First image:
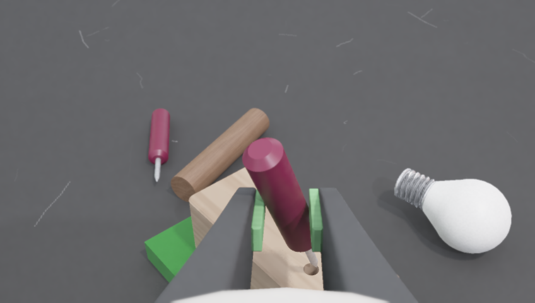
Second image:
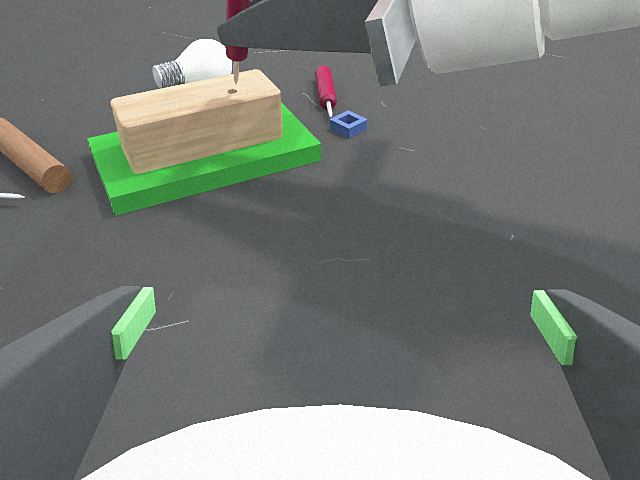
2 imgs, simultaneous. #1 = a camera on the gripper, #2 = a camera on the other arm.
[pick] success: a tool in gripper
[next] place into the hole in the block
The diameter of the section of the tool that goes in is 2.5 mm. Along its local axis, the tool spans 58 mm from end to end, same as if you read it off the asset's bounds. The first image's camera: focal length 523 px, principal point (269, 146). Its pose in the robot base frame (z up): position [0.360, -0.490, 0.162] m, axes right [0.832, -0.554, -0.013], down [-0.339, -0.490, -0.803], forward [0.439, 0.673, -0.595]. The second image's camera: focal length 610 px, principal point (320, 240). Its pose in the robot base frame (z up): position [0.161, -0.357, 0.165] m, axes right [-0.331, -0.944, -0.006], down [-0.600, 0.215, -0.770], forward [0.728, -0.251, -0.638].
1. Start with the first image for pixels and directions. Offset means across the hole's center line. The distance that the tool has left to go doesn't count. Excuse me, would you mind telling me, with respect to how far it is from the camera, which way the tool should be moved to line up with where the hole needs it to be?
Farther from the camera
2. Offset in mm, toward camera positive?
1.5 mm
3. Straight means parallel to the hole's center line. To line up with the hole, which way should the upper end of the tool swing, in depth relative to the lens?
Away from the lens
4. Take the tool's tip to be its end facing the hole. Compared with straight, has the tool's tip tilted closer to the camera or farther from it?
Farther from the camera.
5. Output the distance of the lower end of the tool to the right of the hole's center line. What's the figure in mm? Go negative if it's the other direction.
1.6
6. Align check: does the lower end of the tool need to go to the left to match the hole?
Yes
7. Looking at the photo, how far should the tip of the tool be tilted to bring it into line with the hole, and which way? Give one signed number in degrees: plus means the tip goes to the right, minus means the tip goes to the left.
-14.2°
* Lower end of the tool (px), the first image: (316, 266)
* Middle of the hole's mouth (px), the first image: (311, 269)
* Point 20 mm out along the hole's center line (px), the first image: (313, 223)
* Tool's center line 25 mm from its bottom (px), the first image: (296, 225)
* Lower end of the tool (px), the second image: (235, 84)
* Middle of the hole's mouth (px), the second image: (232, 91)
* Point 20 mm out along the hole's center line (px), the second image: (227, 50)
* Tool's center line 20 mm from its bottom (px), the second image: (236, 51)
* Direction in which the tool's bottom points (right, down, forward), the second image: [-0.14, 0.52, 0.84]
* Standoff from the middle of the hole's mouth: 3.0 mm
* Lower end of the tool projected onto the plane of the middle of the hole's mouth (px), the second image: (236, 90)
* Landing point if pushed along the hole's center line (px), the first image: (316, 273)
